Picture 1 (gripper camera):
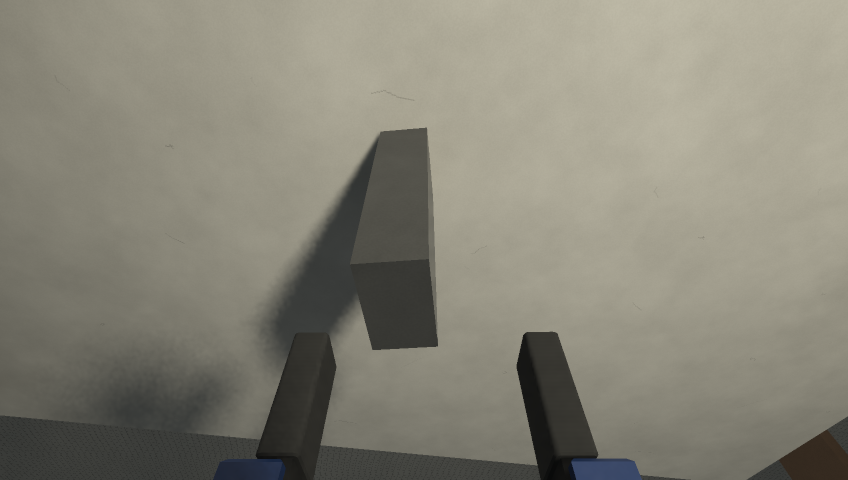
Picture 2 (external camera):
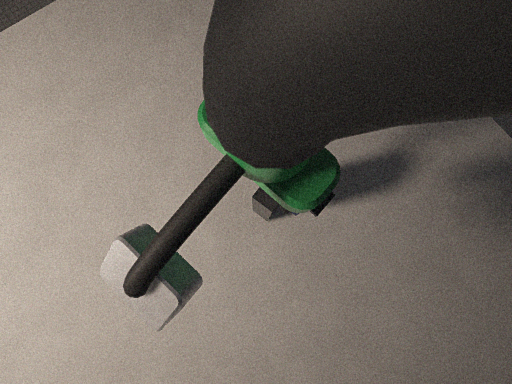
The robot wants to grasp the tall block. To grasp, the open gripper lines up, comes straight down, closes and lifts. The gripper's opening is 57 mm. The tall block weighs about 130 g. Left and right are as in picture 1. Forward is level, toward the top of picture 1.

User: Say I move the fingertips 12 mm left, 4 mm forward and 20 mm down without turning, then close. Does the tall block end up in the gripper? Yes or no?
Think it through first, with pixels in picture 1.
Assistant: Open fingertips: [306, 294] and [474, 294]
Their height above the table: 121 mm
Way in: clear.
Between the pads: nothing. They close 5 mm short of it.
Answer: No

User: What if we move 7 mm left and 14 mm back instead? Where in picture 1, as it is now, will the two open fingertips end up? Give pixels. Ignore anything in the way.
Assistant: [319, 377] and [492, 376]

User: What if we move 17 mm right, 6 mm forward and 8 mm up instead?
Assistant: [385, 360] and [588, 360]
